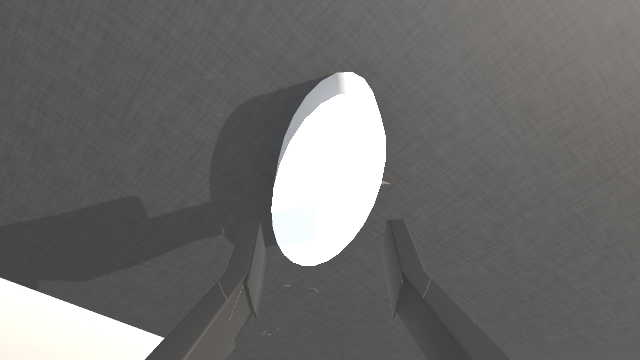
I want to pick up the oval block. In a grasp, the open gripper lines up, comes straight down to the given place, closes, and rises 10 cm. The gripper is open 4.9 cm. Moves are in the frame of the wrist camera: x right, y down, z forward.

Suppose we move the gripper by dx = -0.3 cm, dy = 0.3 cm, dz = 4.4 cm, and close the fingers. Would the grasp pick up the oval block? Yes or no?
Yes

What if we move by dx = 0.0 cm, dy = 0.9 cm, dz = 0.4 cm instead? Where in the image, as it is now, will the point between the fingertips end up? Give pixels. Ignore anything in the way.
(323, 259)

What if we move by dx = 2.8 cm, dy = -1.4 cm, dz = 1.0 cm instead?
(388, 203)

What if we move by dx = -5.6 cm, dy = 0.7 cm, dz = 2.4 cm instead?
(206, 244)

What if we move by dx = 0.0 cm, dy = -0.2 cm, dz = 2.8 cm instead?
(323, 226)

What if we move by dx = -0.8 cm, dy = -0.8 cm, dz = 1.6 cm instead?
(305, 215)

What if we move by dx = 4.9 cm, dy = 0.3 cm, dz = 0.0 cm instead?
(442, 246)
